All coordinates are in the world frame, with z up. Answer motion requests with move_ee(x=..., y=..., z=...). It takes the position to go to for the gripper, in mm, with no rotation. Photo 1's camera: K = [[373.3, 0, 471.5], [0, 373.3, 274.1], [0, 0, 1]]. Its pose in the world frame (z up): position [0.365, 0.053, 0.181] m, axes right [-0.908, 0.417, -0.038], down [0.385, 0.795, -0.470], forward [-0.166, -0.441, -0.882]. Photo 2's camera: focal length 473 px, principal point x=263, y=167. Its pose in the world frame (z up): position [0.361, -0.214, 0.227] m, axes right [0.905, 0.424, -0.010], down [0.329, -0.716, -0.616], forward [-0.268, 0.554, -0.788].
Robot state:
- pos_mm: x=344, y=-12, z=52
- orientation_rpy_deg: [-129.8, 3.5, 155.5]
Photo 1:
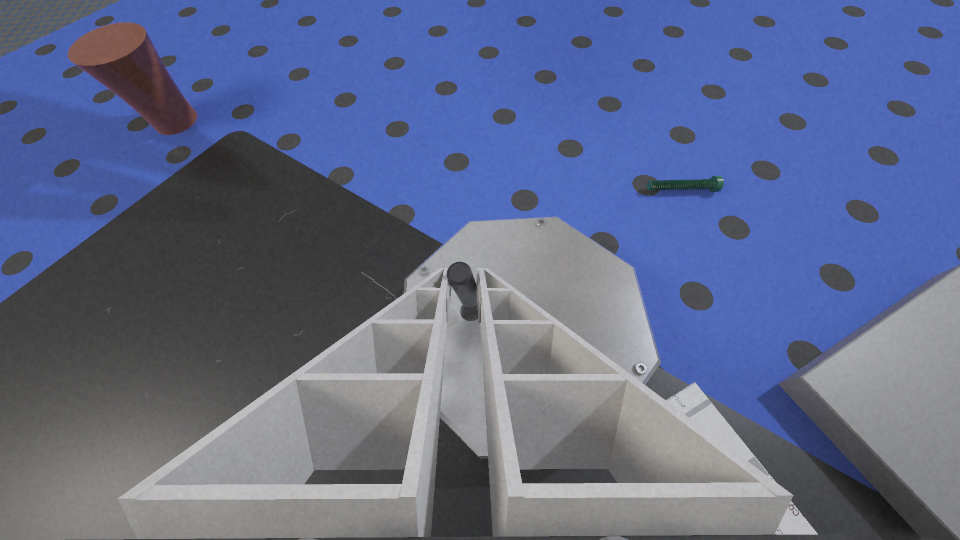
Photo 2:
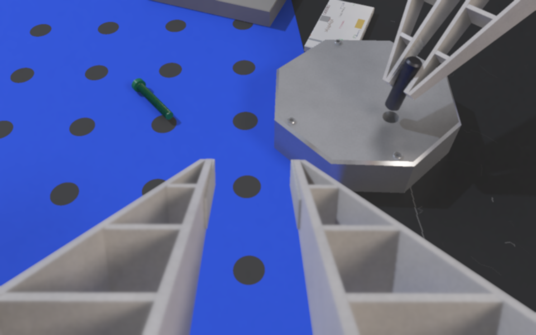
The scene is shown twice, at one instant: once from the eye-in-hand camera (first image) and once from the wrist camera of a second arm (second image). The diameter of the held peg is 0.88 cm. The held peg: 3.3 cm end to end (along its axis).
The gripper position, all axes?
x=344, y=-12, z=52
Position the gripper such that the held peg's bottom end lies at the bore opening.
move_ee(x=345, y=-10, z=42)
